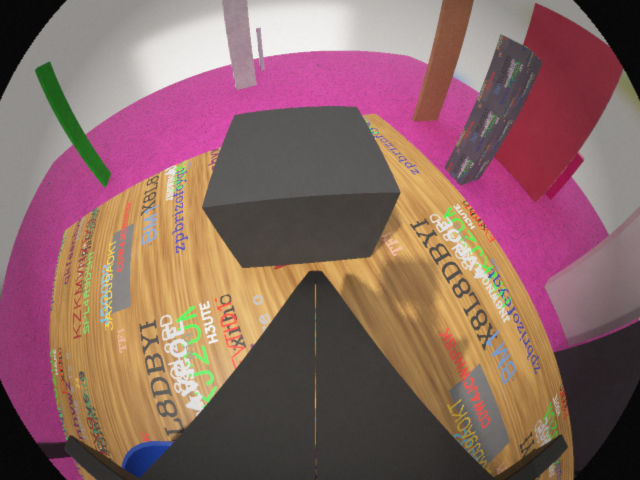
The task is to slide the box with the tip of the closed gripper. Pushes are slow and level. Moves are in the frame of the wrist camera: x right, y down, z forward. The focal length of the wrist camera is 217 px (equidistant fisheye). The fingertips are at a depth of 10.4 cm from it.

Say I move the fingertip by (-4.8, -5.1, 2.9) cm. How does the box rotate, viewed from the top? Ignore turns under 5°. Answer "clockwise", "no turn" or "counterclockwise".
clockwise

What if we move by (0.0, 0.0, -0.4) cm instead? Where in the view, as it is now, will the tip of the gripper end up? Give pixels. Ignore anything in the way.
(315, 276)

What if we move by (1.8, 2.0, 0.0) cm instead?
(352, 313)

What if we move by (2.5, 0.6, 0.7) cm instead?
(363, 283)

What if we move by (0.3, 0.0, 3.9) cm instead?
(321, 265)
